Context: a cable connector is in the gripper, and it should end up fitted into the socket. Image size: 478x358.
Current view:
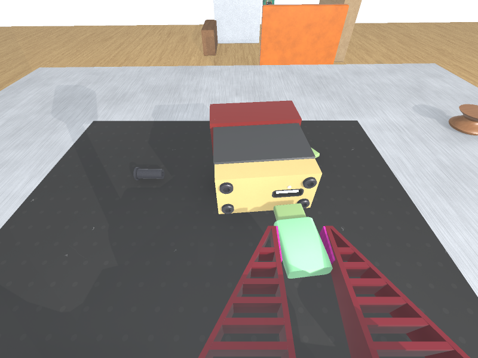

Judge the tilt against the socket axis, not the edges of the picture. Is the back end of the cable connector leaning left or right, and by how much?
Right, 2.2°

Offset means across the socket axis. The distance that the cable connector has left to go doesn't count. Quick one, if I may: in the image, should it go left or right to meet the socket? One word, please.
right

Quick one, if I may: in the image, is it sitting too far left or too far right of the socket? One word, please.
left

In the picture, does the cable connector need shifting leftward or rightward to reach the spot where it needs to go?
It needs shifting rightward.

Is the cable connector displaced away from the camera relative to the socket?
Yes
